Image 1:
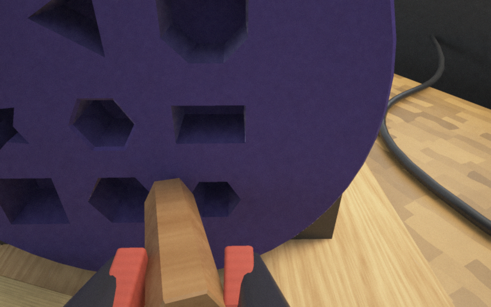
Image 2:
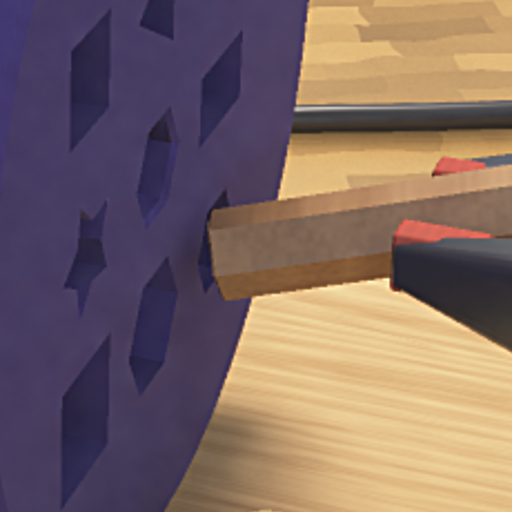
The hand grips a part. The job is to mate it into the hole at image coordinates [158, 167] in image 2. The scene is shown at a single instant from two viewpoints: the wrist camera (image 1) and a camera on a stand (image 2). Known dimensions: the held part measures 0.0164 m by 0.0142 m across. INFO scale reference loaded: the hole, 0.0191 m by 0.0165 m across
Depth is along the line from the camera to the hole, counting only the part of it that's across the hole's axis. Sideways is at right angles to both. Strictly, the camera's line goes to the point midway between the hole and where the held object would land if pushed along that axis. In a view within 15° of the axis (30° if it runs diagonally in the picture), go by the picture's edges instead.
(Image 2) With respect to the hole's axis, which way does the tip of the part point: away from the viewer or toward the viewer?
toward
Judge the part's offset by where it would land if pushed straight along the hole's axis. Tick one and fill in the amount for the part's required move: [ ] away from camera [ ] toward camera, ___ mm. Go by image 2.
Toward camera, 29 mm
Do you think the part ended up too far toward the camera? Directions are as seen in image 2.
No
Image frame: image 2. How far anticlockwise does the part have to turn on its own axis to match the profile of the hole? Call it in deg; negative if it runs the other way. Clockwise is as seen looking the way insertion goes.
0
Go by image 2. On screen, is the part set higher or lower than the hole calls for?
lower
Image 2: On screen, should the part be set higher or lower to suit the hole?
higher
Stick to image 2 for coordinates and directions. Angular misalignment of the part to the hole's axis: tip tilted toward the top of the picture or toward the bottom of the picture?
down
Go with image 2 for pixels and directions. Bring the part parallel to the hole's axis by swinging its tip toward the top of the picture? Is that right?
yes
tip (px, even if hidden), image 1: (169, 197)
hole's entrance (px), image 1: (102, 125)
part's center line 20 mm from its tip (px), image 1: (174, 229)
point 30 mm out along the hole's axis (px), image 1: (58, 188)
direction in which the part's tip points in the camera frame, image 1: [-0.29, -0.33, 0.90]
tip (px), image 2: (215, 255)
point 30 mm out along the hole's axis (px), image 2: (331, 198)
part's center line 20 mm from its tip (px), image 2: (328, 239)
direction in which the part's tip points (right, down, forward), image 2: [-0.94, 0.14, 0.32]
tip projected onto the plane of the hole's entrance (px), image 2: (189, 250)
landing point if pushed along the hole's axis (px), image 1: (171, 188)
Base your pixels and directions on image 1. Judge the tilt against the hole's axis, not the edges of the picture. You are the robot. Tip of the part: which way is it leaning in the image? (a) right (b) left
b
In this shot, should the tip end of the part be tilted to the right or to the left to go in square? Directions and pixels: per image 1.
It should be tilted to the right.
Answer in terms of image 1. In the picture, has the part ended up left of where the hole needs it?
No
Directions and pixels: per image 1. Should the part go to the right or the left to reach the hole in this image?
The left
